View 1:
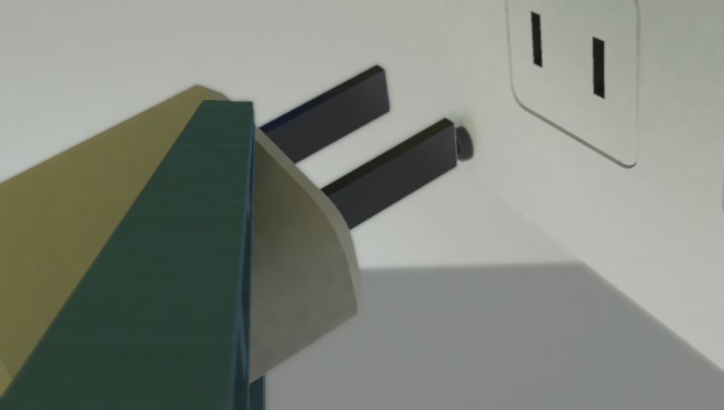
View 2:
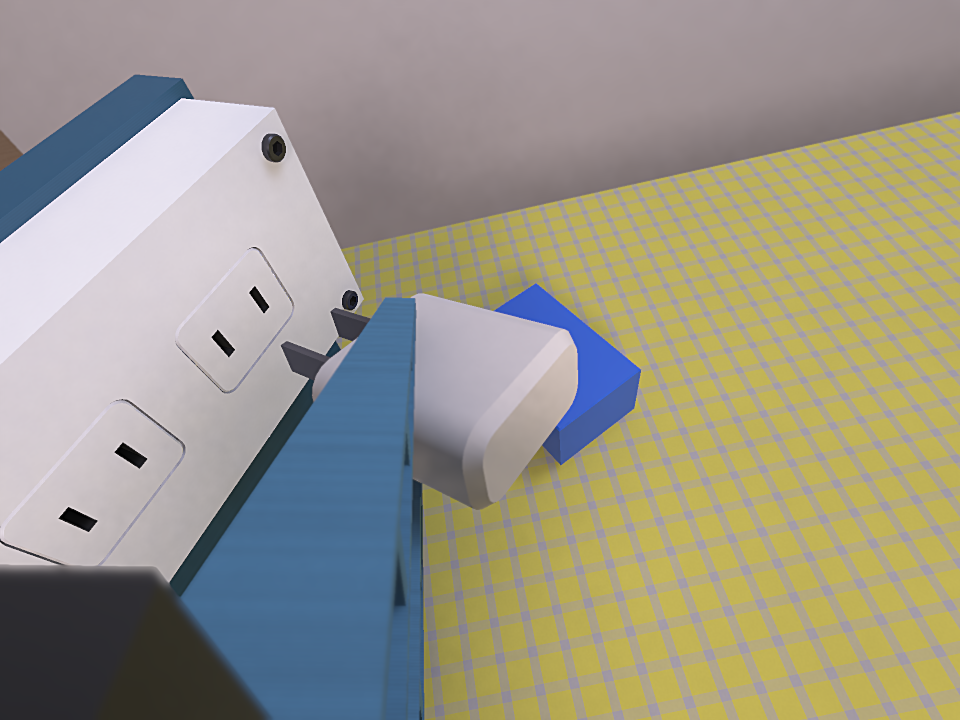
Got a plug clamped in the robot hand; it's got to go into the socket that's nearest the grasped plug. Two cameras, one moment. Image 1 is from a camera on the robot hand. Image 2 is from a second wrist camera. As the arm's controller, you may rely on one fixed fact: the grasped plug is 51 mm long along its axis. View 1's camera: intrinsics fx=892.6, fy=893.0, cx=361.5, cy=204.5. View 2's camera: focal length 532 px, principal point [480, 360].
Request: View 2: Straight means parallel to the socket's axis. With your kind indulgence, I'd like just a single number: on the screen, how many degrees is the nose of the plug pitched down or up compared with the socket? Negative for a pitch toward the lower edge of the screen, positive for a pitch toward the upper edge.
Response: +3°

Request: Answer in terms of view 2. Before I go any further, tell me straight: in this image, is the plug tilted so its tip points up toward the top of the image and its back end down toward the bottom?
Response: Yes

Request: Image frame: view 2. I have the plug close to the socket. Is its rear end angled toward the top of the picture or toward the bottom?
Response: Bottom

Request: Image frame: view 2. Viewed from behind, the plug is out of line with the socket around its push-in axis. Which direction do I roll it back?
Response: Counterclockwise

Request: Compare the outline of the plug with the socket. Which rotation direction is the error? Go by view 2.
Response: Clockwise

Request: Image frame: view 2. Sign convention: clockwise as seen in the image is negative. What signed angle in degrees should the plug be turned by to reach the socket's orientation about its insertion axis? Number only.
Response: 15

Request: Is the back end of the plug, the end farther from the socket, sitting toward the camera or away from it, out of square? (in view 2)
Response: Toward the camera

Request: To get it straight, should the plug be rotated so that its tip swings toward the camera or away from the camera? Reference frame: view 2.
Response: Toward the camera

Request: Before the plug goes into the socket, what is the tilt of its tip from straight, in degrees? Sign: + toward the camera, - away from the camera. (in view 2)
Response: -11°

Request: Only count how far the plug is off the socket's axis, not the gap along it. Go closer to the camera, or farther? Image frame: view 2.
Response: Farther.

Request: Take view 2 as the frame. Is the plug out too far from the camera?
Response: No
